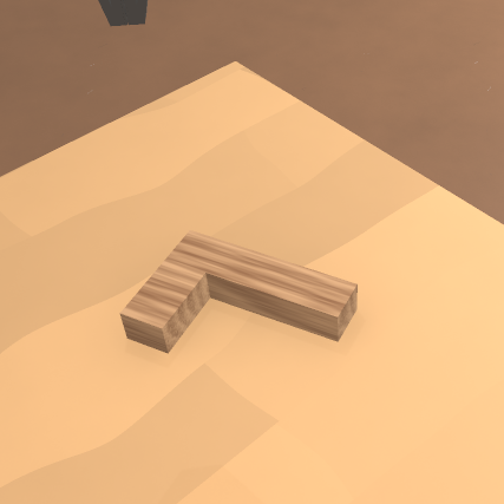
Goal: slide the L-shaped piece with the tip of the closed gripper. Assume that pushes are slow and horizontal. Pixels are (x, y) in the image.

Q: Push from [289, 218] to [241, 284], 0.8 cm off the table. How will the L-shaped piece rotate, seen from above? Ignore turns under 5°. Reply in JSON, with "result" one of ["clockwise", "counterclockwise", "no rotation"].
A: {"result": "no rotation"}
